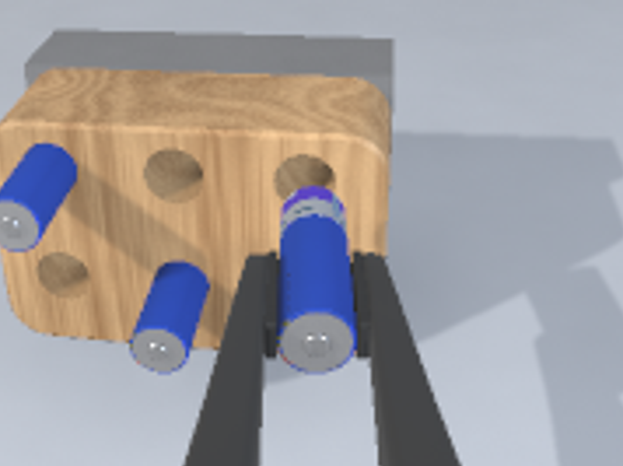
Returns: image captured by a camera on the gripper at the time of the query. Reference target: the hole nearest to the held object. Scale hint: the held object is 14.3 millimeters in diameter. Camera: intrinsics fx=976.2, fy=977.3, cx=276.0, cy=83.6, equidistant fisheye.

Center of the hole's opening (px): [304, 182]
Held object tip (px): [313, 214]
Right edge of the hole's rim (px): [335, 187]
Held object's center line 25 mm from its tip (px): [314, 271]
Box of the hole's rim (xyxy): [274, 154, 335, 209]
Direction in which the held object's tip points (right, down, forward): [0.02, -0.34, 0.94]
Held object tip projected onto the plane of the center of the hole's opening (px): [318, 179]

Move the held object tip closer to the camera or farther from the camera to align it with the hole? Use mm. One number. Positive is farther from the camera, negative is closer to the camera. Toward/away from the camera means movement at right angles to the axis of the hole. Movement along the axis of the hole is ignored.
1.4

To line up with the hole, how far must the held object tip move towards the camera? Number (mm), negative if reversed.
-1.4

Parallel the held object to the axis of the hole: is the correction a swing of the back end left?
Yes

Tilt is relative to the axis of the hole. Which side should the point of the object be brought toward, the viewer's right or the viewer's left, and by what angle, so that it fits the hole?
The viewer's right, 5°

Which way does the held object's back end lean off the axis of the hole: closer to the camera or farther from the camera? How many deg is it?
4° closer

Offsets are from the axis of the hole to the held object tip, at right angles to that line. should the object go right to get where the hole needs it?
no

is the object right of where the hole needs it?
yes
